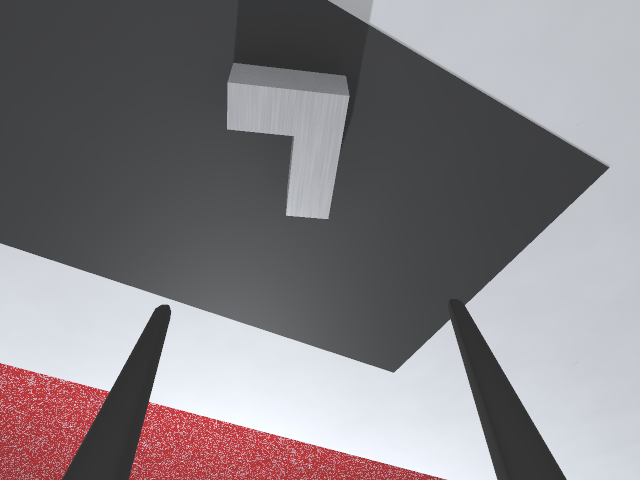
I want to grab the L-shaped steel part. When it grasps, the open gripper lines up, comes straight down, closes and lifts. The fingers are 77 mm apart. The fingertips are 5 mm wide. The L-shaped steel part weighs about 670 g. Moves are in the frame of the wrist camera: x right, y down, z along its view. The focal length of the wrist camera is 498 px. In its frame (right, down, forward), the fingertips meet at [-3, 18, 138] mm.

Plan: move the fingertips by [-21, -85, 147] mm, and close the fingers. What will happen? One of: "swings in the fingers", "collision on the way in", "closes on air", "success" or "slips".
success

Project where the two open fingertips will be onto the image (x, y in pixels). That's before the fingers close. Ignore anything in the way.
[210, 124] and [345, 123]

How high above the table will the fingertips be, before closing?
13 mm

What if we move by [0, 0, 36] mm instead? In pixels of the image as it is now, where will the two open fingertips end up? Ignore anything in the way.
[201, 294] and [421, 290]

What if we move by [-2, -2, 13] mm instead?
[176, 296] and [430, 292]

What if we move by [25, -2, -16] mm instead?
[253, 309] and [567, 302]

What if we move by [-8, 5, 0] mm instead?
[141, 325] and [419, 319]

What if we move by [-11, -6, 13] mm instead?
[148, 282] and [402, 278]

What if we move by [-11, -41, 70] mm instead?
[195, 186] and [379, 183]

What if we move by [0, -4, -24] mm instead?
[138, 306] and [475, 300]
